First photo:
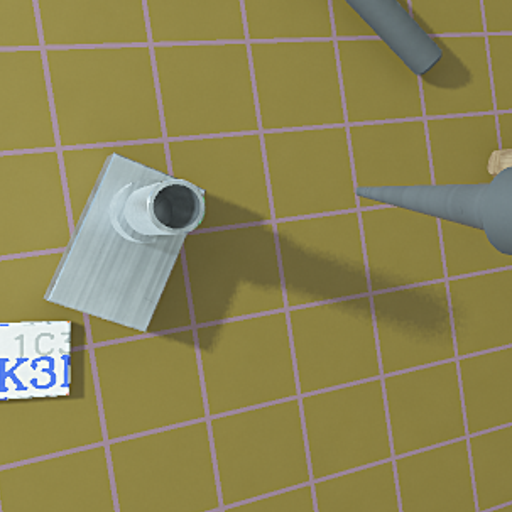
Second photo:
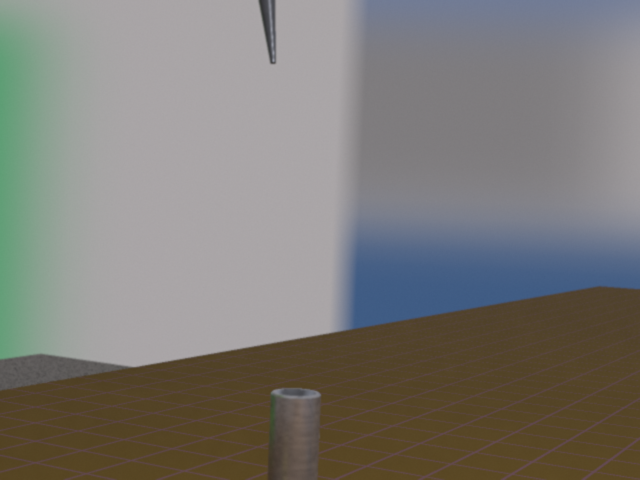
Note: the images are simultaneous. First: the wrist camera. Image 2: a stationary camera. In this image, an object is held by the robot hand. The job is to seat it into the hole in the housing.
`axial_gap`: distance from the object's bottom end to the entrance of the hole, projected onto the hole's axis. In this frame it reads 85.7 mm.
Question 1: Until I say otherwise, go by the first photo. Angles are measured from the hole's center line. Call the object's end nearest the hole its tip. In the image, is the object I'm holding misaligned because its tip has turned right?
No

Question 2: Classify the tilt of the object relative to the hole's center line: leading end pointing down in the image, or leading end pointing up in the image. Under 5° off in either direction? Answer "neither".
up

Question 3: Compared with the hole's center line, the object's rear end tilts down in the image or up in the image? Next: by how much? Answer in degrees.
down, 6°
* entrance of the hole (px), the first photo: (177, 206)
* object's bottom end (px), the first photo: (359, 191)
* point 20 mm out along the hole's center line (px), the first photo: (194, 203)
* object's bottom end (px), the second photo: (273, 63)
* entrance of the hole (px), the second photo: (295, 392)
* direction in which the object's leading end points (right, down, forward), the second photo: [0.10, 0.97, -0.21]
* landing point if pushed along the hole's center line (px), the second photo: (260, 385)
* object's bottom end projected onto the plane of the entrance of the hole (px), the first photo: (231, 207)

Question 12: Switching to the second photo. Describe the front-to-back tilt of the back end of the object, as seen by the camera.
Leaning away from the camera
